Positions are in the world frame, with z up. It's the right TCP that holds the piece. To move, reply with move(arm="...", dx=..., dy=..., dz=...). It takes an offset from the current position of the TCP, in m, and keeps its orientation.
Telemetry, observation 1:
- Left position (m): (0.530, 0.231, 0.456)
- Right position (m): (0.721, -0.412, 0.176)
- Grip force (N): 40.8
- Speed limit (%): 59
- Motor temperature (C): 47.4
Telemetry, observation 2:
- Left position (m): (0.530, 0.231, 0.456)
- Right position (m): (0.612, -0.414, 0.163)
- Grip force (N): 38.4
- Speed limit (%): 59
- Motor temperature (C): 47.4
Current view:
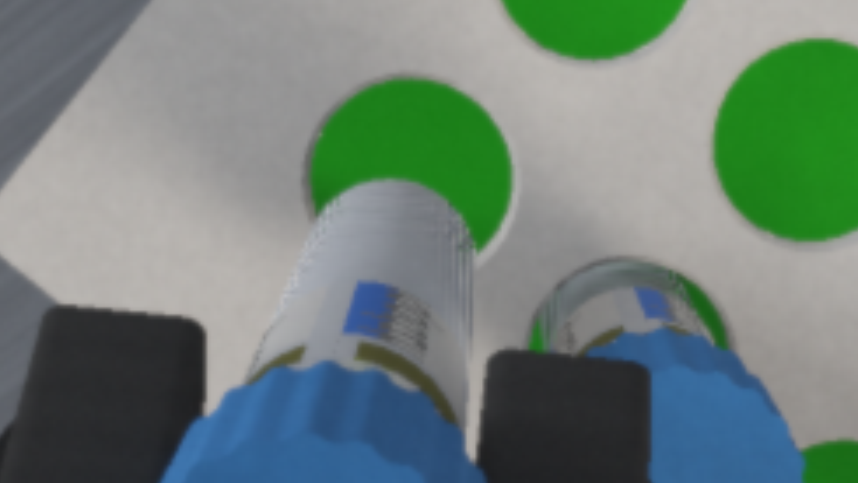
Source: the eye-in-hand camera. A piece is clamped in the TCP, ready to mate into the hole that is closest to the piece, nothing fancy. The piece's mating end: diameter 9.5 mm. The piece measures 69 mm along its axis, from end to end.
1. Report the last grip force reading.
38.4 N

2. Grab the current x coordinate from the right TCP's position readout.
0.612
